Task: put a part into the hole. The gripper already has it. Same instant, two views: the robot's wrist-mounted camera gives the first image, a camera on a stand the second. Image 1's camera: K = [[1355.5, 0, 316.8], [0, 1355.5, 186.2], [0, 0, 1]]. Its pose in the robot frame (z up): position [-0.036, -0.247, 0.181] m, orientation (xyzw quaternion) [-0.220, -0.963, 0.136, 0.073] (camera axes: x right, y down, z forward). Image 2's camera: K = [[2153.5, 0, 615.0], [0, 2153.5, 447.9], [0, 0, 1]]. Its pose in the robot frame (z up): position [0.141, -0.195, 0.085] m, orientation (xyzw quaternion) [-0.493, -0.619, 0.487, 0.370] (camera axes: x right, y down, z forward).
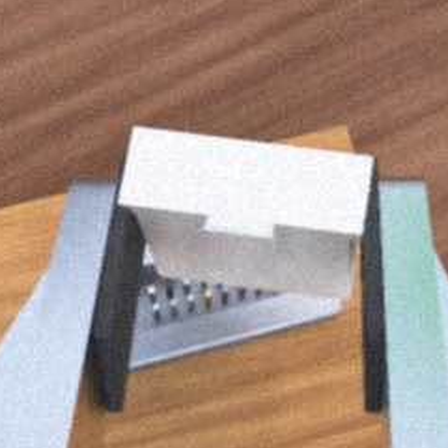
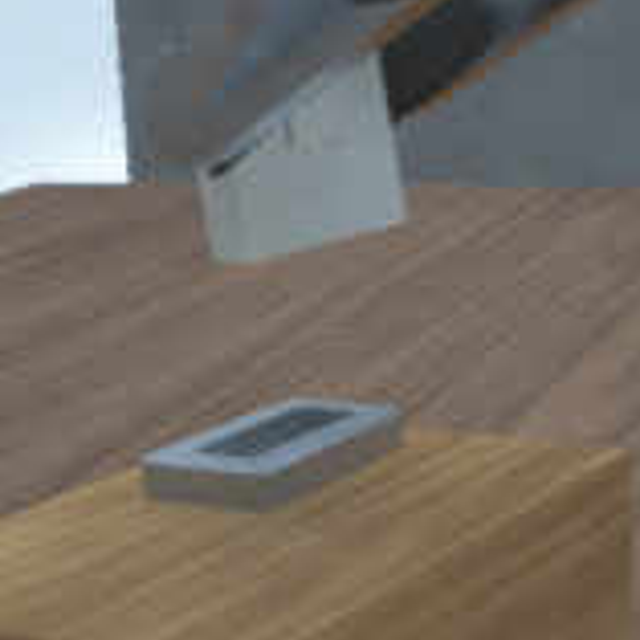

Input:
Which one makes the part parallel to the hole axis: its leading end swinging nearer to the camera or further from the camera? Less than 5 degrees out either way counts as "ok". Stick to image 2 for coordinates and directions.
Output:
ok
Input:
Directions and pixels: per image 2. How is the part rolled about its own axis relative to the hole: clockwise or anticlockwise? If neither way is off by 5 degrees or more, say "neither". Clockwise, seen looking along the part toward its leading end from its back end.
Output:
clockwise
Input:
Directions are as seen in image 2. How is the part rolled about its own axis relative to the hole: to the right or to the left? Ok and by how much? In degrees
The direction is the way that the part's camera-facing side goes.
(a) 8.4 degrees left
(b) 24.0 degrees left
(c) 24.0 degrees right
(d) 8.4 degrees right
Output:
b
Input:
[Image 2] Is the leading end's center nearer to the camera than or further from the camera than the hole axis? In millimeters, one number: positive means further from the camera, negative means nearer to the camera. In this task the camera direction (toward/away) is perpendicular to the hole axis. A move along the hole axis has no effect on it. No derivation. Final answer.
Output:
1
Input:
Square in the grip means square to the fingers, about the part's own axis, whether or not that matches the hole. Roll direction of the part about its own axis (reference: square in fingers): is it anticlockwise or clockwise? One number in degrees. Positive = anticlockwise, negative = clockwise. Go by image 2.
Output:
-7.8
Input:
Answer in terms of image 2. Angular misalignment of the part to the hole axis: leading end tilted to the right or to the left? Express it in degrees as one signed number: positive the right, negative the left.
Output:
6.7
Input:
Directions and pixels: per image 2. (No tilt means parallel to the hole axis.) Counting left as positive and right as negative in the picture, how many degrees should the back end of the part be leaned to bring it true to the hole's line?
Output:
-6.7°
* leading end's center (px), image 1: (258, 258)
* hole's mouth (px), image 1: (214, 279)
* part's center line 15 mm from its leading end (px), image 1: (249, 203)
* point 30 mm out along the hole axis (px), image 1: (217, 203)
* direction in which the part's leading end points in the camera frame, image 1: [0.01, 0.37, 0.93]
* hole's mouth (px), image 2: (277, 431)
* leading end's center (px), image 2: (311, 242)
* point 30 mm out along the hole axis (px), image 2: (257, 126)
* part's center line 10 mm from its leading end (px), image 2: (293, 141)
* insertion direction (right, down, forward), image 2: [0.02, 0.97, 0.25]
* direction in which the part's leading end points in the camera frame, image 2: [0.14, 0.95, 0.27]
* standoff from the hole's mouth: 18 mm
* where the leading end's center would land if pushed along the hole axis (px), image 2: (322, 425)
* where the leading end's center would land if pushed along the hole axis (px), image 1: (251, 298)
